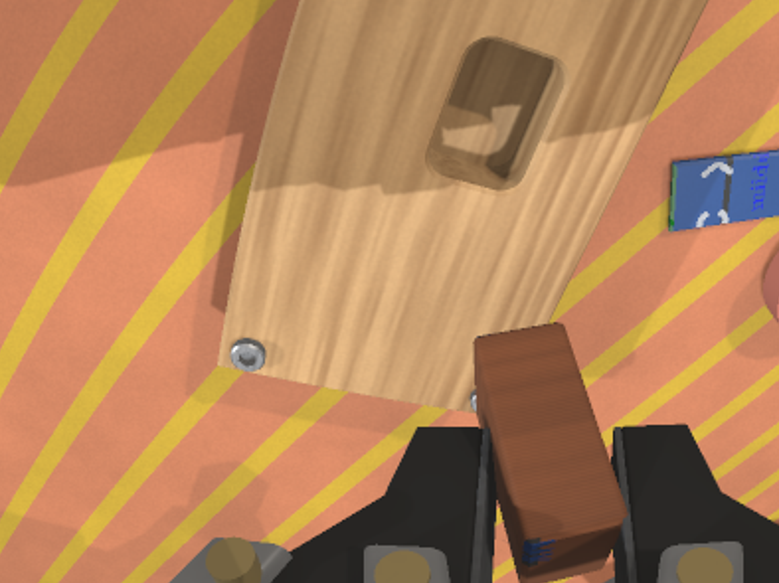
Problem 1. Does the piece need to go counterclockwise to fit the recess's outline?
No

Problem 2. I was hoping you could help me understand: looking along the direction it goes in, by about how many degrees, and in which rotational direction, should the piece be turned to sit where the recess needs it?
24° clockwise

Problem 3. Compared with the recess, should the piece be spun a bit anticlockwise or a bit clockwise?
clockwise

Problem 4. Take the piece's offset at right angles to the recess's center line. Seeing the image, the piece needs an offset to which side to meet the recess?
The right

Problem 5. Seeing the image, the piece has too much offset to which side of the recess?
The left

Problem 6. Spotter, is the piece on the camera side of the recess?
No

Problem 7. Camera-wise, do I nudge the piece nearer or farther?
nearer

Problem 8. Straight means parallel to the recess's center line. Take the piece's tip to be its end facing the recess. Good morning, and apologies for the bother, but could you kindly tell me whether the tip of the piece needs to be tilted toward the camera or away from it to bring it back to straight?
Away
